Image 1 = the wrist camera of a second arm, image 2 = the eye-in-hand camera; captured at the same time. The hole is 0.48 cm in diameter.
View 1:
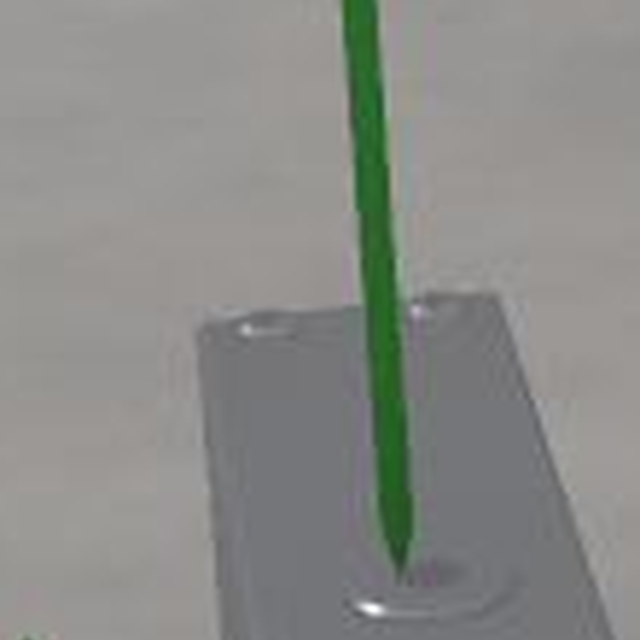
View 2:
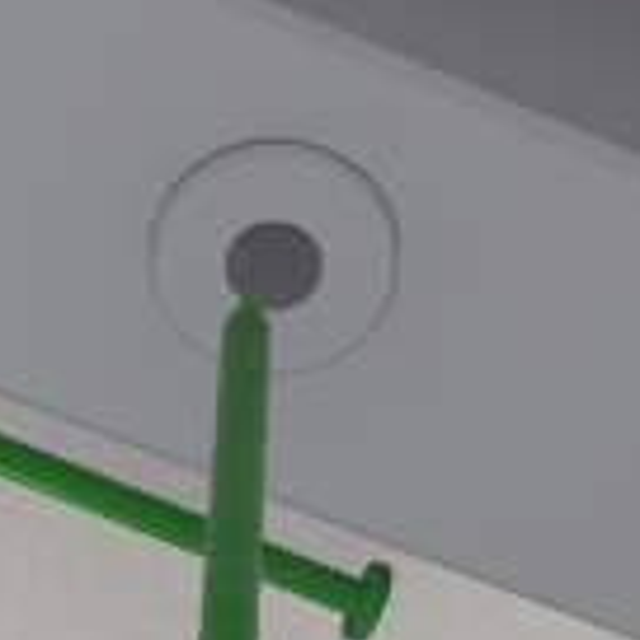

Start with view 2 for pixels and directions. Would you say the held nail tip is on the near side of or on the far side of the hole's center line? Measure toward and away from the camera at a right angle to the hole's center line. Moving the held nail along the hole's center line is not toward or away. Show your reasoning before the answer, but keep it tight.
View 2: leading end at (248, 299), hole at (273, 266)
View 1: leading end at (400, 573), hole at (430, 575)
Let g be the gap along the axis, d the offset away from view 2's camera, and s the offset to the right in view 2
s ≈ -1.1 mm
In view 2 it looks 1.6 mm out along the axis: 0.43 g + 0.9 d + 0.01 s = 1.6
In view 1 it looks 0.2 mm out along the axis: 0.91 g - 0.17 d - 0.37 s = 0.2
Solving: g = 0.1 mm, d = 1.7 mm
Final answer: far side
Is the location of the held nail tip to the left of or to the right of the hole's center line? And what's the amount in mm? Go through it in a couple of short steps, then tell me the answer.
Leading end at (248, 299), hole at (273, 266)
Gap along the axis ≈ 0.2 mm
Pushed straight in, it lands at (248, 297)
Its miss has a component of 23.3 px left
Scale that way ≈ 20.64 px/mm
Offset = 23.3 / 20.64 = 1.1 mm
Final answer: 1.1 mm left
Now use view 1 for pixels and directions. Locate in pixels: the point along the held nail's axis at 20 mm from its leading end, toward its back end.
(380, 303)
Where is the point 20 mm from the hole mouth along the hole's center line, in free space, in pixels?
(411, 305)
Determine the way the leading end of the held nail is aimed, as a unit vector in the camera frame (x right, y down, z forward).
[0.03, 0.96, 0.29]
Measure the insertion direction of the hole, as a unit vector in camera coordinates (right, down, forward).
[0.03, 0.96, 0.29]
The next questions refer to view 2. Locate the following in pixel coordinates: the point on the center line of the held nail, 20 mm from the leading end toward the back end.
(236, 502)
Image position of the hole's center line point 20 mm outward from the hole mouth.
(264, 466)
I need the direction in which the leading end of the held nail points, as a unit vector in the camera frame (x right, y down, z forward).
[0.05, -0.59, 0.80]
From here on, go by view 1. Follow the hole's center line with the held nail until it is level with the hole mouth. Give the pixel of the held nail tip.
(400, 575)
